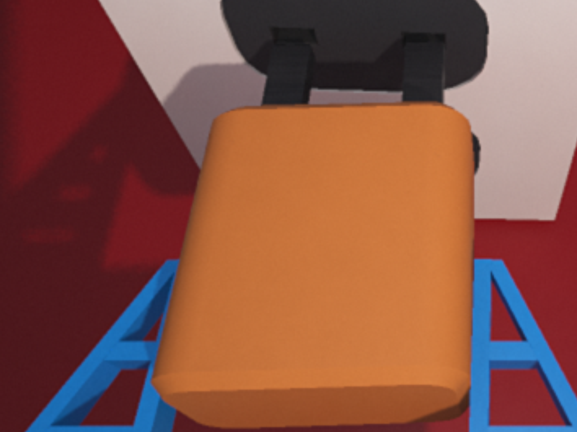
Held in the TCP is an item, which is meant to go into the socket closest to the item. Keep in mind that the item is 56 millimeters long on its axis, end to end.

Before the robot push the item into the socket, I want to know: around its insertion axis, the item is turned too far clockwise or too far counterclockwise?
Too far counterclockwise

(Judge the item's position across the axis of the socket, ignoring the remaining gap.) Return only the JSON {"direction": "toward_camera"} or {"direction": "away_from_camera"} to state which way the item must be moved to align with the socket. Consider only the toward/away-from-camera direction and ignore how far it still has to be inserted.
{"direction": "away_from_camera"}

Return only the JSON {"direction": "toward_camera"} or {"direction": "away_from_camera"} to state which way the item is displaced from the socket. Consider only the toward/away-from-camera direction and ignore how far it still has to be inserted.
{"direction": "toward_camera"}

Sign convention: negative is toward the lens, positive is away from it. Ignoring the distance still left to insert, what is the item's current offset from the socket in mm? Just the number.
-0.9

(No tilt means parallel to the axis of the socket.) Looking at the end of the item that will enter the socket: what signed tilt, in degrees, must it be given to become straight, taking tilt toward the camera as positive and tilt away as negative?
2°

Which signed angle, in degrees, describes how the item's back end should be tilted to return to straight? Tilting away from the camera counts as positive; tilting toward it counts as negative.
+2°
